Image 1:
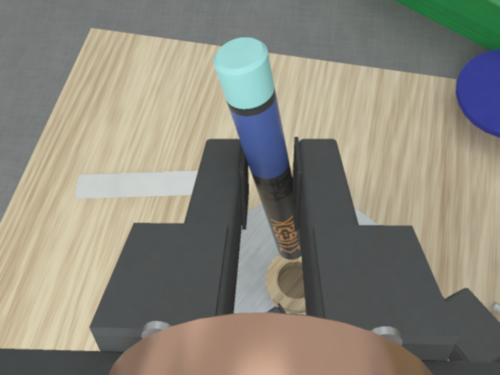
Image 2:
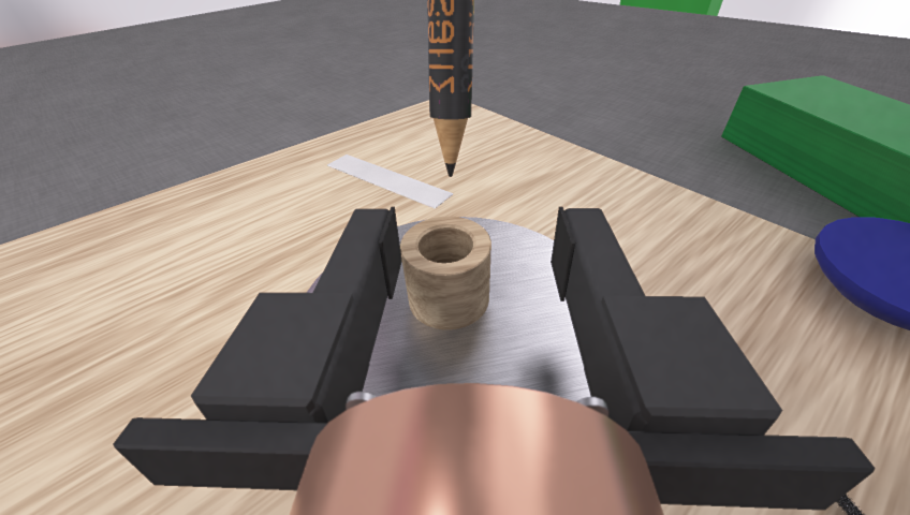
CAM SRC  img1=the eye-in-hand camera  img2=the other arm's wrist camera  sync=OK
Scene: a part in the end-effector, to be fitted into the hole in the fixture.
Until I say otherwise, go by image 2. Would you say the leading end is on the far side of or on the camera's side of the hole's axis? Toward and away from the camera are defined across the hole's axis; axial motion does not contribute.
Far side
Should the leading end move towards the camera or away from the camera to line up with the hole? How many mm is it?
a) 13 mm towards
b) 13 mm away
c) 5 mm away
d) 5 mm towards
d
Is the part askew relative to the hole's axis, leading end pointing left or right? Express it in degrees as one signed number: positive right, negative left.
-3
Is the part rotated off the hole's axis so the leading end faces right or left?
Left
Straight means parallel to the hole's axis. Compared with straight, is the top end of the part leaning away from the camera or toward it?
Away
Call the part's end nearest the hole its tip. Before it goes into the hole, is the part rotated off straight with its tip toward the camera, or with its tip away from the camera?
It's rotated with its tip toward the camera.
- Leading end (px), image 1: (295,262)
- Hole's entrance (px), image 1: (295,279)
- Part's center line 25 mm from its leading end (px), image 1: (290,241)
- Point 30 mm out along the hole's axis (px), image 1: (297,272)
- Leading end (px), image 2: (450,176)
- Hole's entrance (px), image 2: (445,242)
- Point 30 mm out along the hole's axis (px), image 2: (441,172)
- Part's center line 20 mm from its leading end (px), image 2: (450,115)
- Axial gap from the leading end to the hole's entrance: 26 mm
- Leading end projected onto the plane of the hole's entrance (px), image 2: (453,234)
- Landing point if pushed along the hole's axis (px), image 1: (294,269)
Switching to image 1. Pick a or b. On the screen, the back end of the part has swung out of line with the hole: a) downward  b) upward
b
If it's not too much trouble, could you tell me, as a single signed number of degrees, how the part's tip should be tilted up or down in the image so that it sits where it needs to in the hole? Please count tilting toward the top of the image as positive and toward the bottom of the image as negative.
+13°
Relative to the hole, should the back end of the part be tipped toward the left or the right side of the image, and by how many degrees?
Toward the right side, 7 degrees
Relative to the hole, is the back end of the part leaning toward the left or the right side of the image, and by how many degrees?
Toward the left side, 7 degrees
